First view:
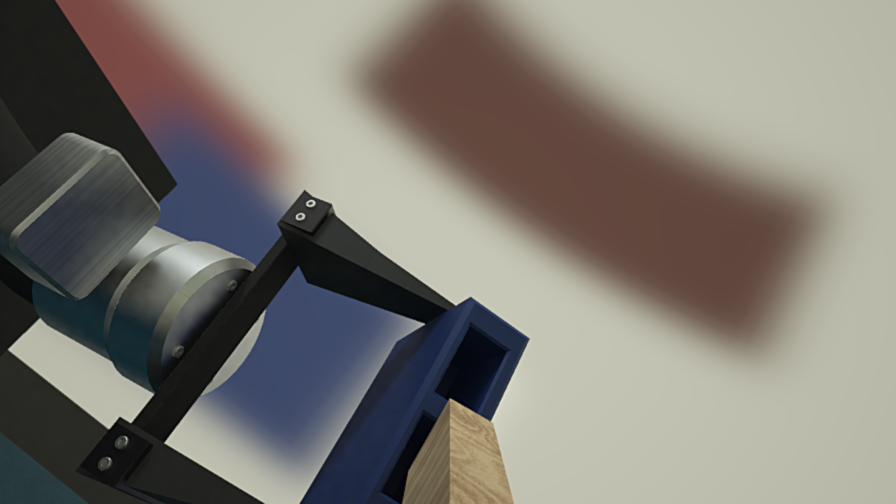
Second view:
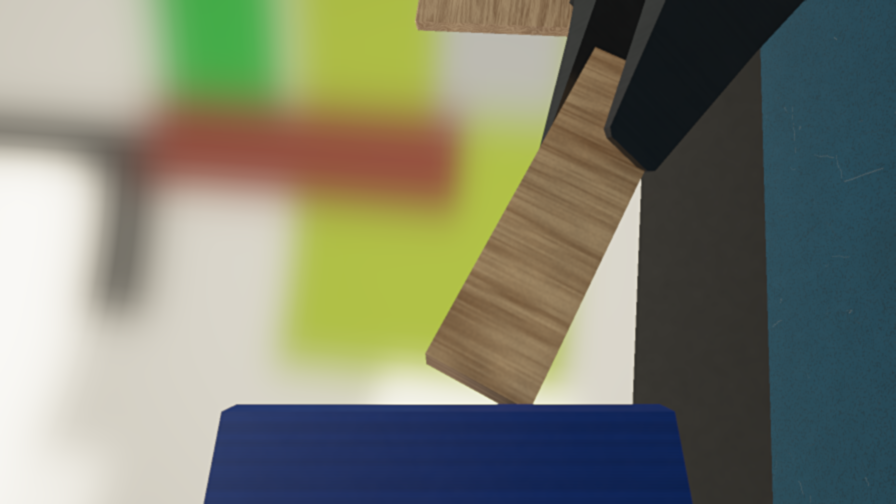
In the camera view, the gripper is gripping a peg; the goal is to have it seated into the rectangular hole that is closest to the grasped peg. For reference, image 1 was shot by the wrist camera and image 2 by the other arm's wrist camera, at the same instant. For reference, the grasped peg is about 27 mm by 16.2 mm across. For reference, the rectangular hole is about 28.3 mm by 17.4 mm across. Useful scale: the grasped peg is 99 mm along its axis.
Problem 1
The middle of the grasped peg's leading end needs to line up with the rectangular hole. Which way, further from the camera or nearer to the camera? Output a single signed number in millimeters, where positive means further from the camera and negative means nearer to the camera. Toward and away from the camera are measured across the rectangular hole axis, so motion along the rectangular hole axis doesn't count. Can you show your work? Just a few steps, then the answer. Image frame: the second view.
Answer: The second view: leading end at (474, 385), rectangular hole at (509, 417)
The first view: leading end at (450, 446), rectangular hole at (425, 465)
Let g be the gap along the axis, d the offset away from the second view's camera, and s the offset to the right in the second view
s ≈ -7.8 mm
In the second view it looks 7.6 mm out along the axis: 0.97 g - 0.24 d - 0.01 s = 7.6
In the first view it looks 8.4 mm out along the axis: 0.35 g + 0.77 d - 0.53 s = 8.4
Solving: g = 8.2 mm, d = 1.8 mm
Final answer: -1.8
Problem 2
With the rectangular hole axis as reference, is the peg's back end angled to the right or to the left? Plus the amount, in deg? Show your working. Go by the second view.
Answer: Leading end at (474, 385)
50 mm back along its center line: (561, 218)
If it were straight, that would be at (470, 213)
The difference has a component of 88.7 px to the right
At about 3.65 px/mm, that's 88.7 / 3.65 = 24.3 mm
Its back end leans asin(24.3 / 50) = 29° that way, so its leading end points to the left
Final answer: 29° right
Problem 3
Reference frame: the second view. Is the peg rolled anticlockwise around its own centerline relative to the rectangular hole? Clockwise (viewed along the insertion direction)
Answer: Yes
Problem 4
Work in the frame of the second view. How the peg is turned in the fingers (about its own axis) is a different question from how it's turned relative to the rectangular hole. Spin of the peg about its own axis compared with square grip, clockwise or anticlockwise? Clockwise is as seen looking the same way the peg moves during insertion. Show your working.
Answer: Across its leading end, its midline runs from (425, 359) to (524, 413)
Square in the fingers, that would run from (432, 358) to (514, 412)
So it's rolled about 30° clockwise
Final answer: Clockwise
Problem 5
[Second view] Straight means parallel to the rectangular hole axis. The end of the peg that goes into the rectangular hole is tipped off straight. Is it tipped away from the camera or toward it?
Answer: away
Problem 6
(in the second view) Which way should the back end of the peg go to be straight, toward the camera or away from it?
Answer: Away from the camera, by 7°.
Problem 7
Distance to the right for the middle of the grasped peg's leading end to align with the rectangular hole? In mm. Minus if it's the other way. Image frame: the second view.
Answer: 7.8
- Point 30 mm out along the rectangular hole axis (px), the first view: (461, 464)
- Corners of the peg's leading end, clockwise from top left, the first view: (449, 398), (493, 423), (451, 495), (408, 470)
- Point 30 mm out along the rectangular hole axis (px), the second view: (502, 299)
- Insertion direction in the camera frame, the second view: [0.00, 0.87, -0.50]
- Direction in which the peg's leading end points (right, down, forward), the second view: [-0.48, 0.82, -0.30]
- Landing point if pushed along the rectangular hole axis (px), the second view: (475, 420)
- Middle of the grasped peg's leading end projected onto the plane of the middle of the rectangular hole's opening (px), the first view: (441, 447)
